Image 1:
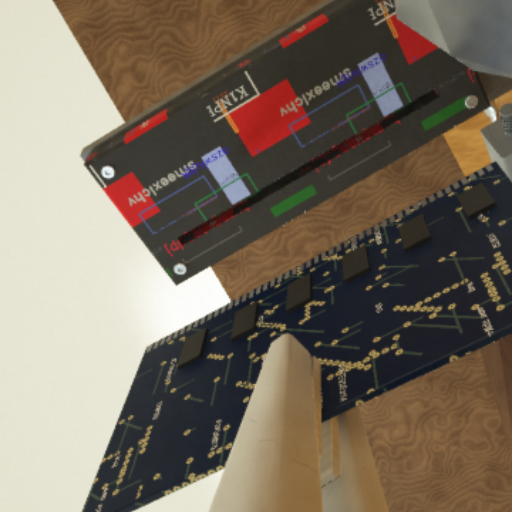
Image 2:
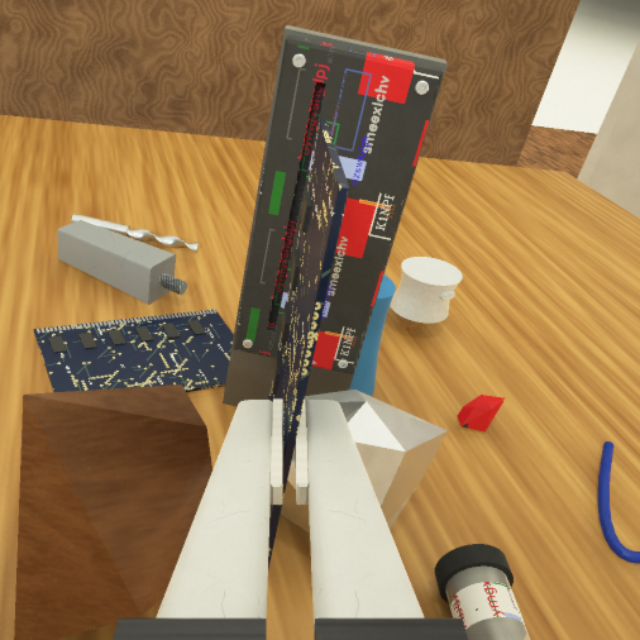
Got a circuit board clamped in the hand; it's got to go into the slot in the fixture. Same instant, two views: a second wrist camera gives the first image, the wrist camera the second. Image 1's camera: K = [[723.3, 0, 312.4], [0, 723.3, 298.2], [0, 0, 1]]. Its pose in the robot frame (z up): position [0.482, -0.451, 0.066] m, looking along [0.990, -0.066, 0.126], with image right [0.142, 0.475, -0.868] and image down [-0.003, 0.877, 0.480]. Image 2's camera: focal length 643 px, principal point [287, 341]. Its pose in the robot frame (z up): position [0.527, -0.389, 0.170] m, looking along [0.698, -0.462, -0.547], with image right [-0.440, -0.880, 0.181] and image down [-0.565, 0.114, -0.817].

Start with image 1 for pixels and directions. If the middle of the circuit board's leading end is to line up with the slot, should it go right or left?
right

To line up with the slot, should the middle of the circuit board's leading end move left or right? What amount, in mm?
7.1 mm right

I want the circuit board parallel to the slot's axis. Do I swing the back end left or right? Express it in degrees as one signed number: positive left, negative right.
-7

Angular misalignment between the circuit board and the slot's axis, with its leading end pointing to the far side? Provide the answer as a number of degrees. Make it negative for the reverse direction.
4

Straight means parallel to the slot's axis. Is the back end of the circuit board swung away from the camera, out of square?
No

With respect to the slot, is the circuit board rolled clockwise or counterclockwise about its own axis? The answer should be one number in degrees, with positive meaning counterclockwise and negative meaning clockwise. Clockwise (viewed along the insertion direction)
1

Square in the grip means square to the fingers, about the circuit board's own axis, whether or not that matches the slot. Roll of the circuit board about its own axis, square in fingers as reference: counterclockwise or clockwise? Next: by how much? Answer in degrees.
9 degrees clockwise

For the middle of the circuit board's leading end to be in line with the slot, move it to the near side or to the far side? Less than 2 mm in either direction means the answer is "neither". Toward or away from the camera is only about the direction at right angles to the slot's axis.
far side

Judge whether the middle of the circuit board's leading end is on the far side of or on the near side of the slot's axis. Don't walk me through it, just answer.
near side
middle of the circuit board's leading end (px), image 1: [311, 261]
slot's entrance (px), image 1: [305, 169]
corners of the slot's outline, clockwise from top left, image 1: [179, 236], [433, 89], [437, 98], [185, 244]
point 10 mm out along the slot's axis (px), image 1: [309, 179]
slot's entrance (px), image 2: [292, 220]
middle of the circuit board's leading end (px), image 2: [289, 304]
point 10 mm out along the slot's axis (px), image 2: [290, 231]
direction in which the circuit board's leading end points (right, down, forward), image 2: [0.00, -0.46, 0.89]
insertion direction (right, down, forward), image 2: [0.10, -0.54, 0.84]
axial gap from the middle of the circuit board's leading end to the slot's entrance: 71.6 mm
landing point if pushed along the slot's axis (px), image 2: [308, 207]
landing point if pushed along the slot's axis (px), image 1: [281, 167]
